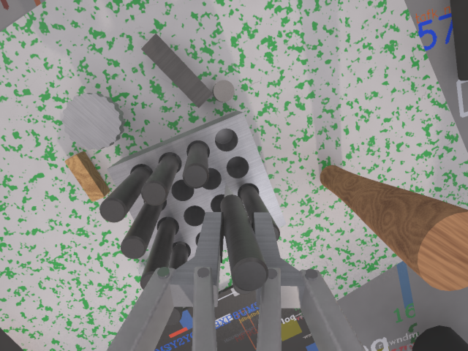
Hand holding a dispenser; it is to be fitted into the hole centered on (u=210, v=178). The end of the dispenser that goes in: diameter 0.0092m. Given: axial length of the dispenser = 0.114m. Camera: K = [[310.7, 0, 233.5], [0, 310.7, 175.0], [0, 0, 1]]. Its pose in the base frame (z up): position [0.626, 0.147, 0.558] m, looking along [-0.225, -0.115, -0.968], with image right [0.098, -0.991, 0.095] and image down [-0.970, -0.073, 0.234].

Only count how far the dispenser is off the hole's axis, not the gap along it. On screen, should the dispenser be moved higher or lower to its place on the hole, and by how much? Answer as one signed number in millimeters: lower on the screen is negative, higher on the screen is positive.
+1.8 mm
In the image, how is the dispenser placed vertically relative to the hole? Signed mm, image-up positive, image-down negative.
-1.8 mm
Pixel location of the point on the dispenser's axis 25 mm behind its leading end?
[229, 197]
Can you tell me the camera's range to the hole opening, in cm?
22.9 cm
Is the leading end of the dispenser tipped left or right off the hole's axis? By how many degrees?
0°
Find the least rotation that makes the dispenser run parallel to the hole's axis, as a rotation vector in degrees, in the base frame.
[0, 0, 0]
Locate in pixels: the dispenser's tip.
[226, 186]
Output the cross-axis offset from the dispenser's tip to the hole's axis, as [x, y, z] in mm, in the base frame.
[0.8, 11.0, 0.0]
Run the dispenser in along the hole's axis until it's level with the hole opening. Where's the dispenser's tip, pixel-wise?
[225, 181]
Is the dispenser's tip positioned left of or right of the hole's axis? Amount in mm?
right, 10.9 mm
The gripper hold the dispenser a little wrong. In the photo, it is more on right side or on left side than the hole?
Right side
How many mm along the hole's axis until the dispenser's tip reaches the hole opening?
Can't tell exactly when looking along the axis: about 10 to 34 mm. A look from the side would help.
